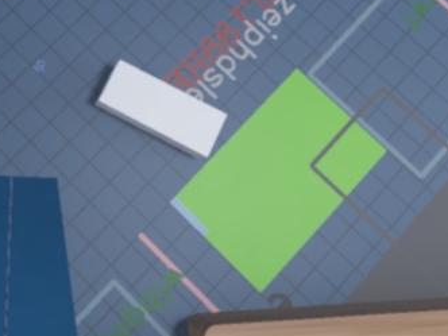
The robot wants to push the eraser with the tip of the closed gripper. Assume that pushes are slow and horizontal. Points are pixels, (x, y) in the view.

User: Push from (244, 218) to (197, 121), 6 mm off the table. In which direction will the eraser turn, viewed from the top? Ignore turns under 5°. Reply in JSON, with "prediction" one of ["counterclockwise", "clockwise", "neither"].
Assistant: {"prediction": "counterclockwise"}
